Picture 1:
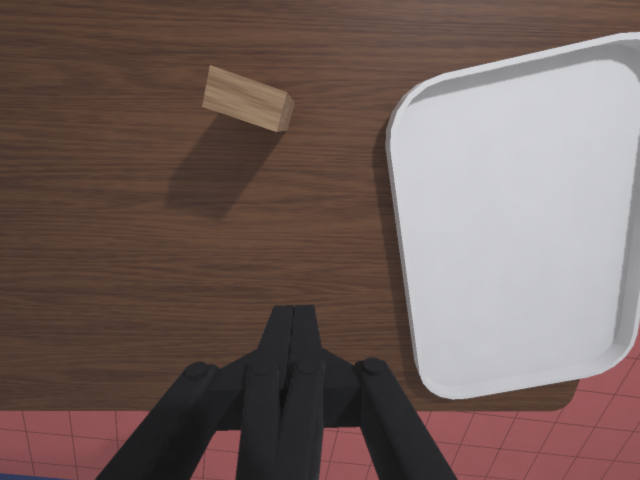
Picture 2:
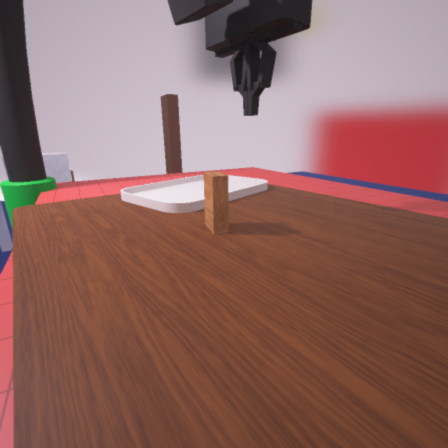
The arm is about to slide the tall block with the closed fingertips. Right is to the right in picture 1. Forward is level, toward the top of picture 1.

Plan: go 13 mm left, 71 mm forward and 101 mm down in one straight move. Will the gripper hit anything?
Yes.
